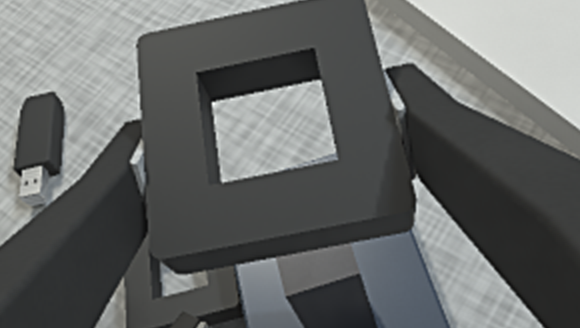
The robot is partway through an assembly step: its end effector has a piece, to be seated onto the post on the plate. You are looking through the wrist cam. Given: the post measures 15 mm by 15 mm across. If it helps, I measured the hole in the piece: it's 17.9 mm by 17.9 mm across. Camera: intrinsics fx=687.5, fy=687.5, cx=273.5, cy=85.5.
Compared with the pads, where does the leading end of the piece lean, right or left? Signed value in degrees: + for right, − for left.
0

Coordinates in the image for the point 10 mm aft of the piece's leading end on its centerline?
[263, 114]

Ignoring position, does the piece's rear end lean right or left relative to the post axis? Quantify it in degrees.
0°

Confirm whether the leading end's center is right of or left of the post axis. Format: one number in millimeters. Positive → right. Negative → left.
1.3

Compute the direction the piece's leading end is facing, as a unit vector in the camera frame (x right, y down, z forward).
[0.15, 0.46, 0.88]

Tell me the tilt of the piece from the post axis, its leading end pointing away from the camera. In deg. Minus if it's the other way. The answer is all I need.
10

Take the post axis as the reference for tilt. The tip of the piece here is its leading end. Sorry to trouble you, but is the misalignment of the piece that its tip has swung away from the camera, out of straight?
Yes

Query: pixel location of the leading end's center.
[274, 141]

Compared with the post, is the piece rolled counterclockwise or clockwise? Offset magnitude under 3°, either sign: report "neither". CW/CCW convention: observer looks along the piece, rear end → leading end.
clockwise

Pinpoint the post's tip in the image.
[312, 249]

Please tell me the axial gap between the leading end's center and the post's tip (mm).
38.4 mm

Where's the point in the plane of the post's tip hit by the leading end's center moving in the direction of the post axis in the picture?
[316, 242]

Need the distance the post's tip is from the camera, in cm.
13.9 cm
